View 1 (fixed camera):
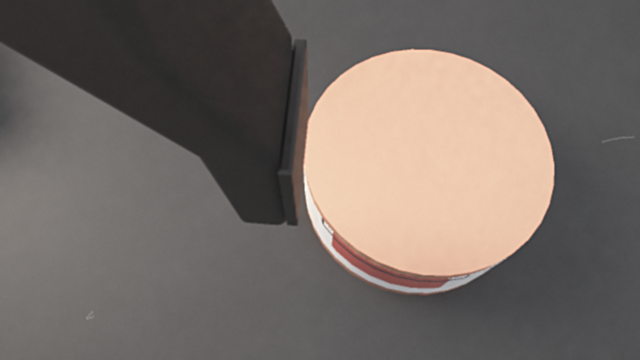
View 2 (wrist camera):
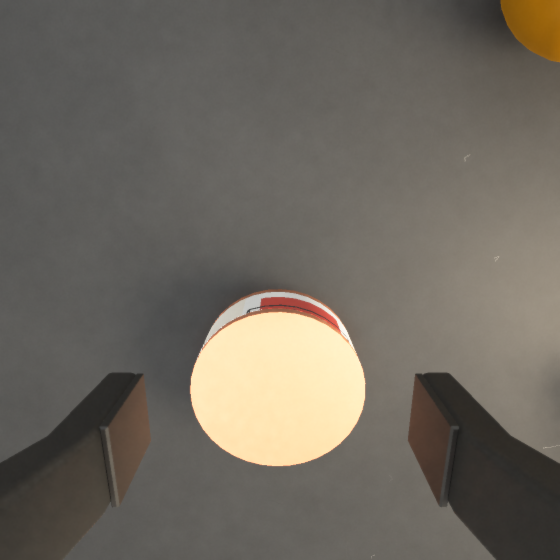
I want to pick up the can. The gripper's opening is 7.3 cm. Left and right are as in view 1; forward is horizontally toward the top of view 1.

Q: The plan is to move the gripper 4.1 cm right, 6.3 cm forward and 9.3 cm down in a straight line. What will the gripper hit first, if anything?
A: The can
